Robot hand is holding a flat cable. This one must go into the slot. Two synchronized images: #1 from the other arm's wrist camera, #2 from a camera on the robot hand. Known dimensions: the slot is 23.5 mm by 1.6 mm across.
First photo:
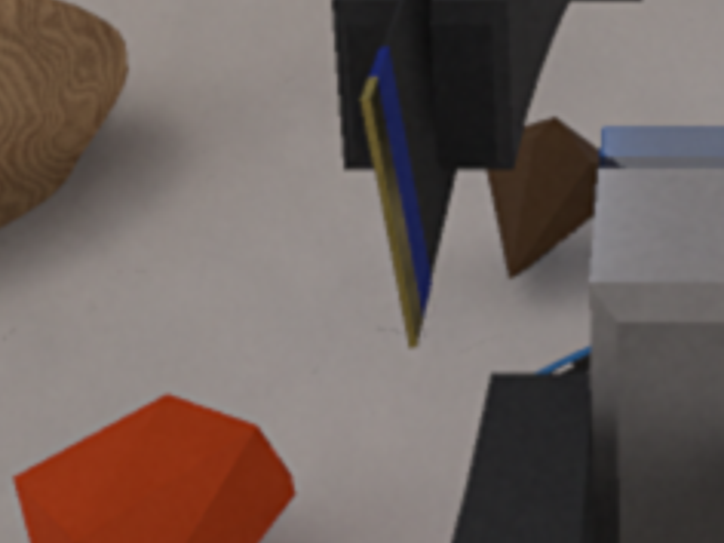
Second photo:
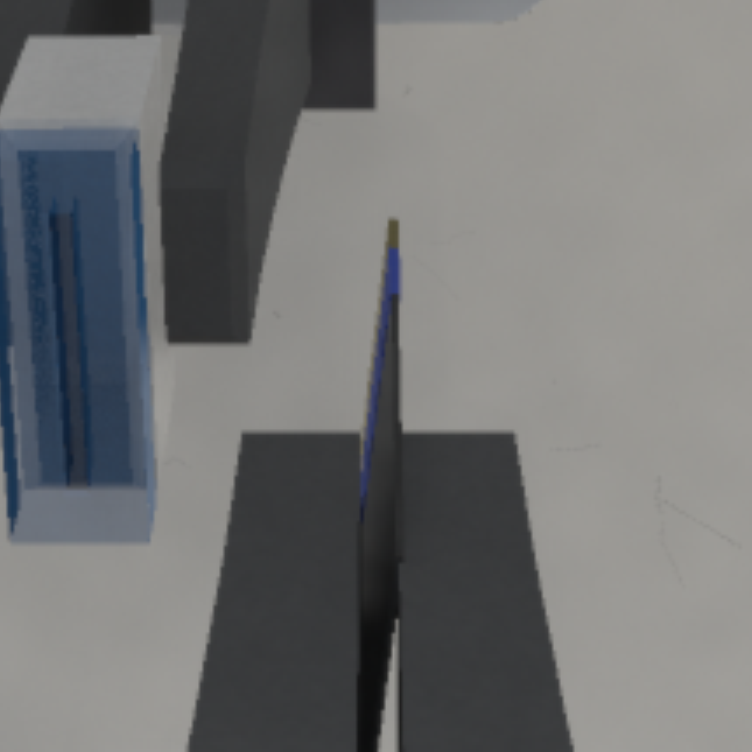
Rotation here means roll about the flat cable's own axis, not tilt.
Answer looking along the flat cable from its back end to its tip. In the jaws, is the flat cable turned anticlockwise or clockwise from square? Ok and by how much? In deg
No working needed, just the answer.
6 degrees clockwise
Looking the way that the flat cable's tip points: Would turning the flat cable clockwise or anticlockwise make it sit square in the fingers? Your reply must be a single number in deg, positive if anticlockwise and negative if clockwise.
+6
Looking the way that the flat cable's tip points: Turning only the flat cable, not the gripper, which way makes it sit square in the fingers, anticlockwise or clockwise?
Anticlockwise
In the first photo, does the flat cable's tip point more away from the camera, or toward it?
Toward
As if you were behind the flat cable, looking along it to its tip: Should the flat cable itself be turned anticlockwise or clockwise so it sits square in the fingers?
Anticlockwise
